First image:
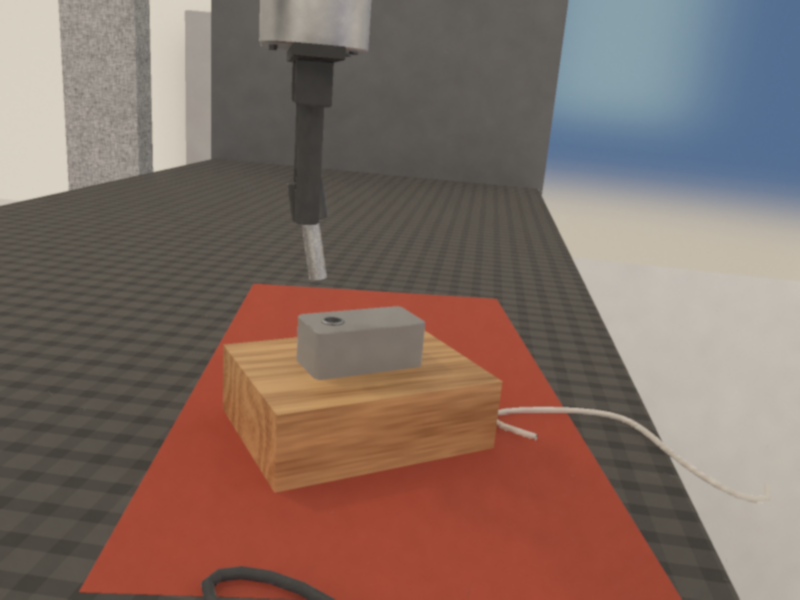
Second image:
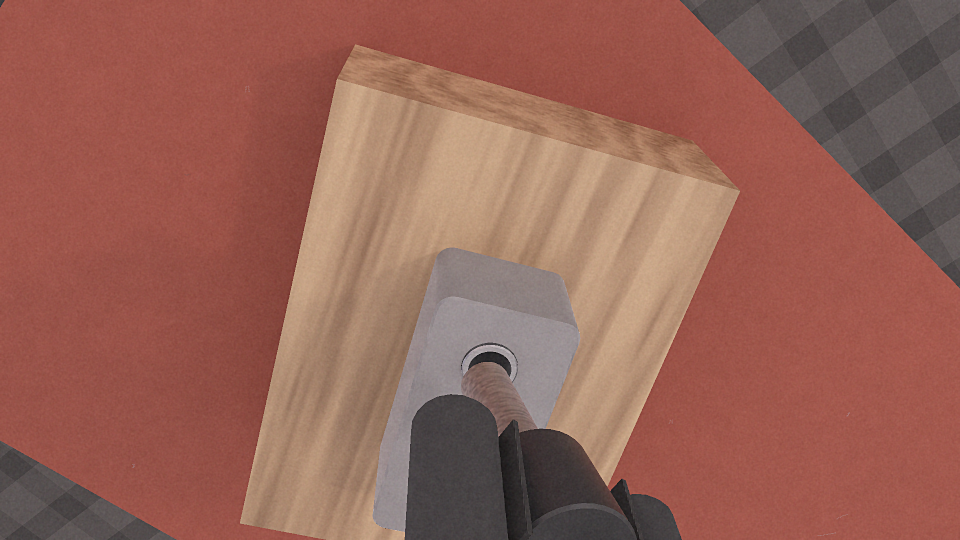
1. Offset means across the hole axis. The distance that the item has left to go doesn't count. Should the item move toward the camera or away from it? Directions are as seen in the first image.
away
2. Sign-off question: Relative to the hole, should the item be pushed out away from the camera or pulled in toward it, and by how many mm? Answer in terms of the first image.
Out away from the camera, 11.3 mm
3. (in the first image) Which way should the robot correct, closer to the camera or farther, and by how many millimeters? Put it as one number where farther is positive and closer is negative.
+11.3 mm
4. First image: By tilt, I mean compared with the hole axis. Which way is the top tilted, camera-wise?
Away from the camera.
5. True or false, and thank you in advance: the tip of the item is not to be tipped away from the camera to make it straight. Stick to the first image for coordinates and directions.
False
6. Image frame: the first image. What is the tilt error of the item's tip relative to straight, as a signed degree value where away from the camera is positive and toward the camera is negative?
-5.1°
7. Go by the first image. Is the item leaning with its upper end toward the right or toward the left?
Its upper end is leaning toward the left.
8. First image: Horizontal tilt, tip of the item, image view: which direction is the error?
Right
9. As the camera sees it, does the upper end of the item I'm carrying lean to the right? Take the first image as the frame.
No
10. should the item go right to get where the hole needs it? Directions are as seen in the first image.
yes
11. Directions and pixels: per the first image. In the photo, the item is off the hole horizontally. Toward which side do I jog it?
The right side
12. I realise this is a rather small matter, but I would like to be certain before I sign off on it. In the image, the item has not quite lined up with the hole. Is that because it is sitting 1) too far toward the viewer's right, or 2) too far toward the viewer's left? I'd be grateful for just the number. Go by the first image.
2
